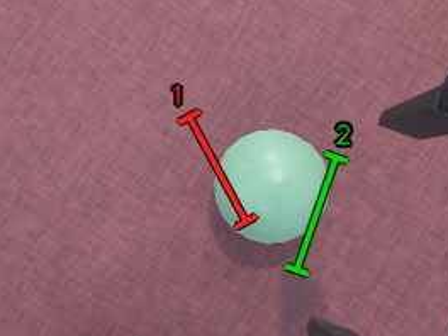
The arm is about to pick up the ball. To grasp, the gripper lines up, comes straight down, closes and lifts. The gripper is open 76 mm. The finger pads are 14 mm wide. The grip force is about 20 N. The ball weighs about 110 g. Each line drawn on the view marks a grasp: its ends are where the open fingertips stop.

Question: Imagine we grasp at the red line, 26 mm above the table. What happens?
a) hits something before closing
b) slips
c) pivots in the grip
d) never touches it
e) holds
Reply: a
